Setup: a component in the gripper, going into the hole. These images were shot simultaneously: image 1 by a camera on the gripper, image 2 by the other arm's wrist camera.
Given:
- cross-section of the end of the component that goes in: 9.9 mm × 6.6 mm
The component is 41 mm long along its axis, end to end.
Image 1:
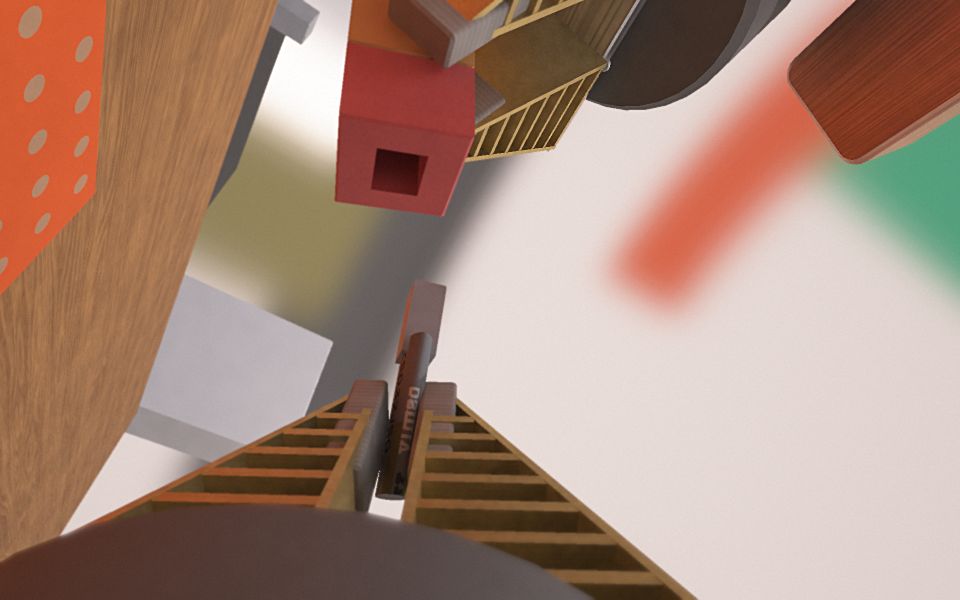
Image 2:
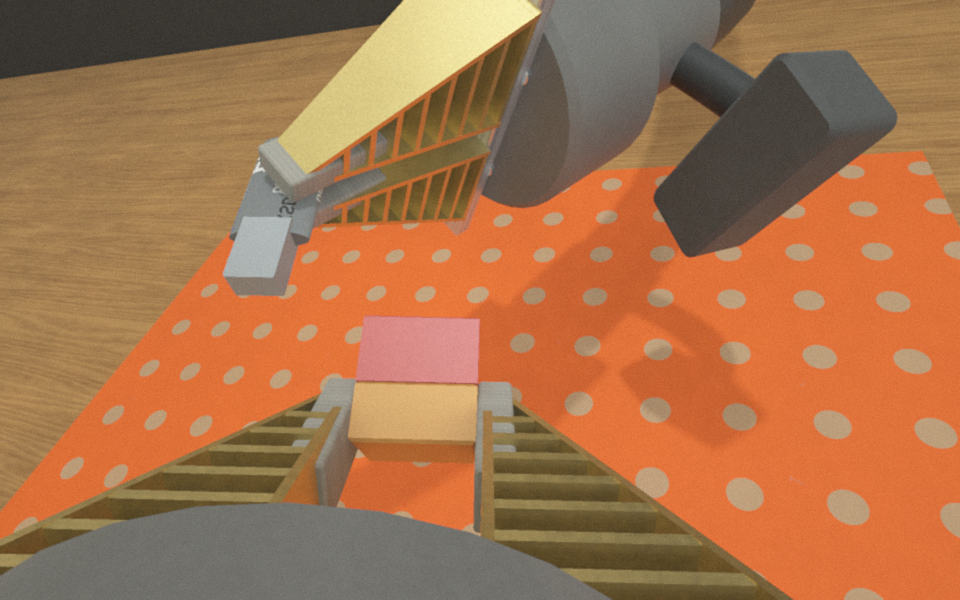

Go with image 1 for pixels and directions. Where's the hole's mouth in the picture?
(398, 173)
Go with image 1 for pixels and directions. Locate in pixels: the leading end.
(426, 291)
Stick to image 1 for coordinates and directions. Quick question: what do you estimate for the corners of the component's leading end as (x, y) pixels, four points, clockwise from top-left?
(415, 279), (446, 285), (436, 302), (408, 296)
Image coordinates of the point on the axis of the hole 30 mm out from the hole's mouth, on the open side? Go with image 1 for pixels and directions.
(386, 360)
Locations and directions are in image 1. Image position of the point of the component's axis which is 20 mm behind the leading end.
(410, 383)
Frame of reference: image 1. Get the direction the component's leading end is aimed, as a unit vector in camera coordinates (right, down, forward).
[0.12, -0.90, 0.42]
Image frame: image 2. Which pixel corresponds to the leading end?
(253, 286)
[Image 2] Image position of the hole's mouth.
(426, 335)
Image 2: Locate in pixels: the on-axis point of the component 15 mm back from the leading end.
(272, 228)
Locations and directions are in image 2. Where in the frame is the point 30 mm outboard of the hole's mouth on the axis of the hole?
(435, 215)
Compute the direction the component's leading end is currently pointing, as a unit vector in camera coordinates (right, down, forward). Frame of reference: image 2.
[-0.02, 0.83, -0.56]
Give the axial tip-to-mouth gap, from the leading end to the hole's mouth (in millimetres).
5
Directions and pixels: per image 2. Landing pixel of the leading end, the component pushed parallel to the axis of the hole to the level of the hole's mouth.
(248, 309)
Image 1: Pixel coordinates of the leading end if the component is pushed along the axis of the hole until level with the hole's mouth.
(427, 270)
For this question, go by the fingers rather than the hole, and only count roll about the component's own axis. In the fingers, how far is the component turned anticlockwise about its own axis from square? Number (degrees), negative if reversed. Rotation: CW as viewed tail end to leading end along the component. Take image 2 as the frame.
-14
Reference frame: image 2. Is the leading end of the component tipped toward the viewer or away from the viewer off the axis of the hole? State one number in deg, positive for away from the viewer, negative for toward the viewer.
-7
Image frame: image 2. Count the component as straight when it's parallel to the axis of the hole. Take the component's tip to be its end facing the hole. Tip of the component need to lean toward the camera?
No
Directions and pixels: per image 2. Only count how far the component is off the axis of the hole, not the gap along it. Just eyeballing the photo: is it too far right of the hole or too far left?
It's too far left.
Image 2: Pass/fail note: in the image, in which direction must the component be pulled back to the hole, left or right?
Right
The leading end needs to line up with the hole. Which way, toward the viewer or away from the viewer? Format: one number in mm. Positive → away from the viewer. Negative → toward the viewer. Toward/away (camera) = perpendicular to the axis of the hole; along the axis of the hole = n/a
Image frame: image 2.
1
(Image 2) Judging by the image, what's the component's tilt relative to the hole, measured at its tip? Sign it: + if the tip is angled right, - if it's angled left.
-2°
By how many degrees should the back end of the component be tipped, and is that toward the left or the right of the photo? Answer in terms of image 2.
2°, toward the left.
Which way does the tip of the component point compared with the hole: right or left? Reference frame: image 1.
Right
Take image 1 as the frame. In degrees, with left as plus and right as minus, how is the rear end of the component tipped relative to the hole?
+7°
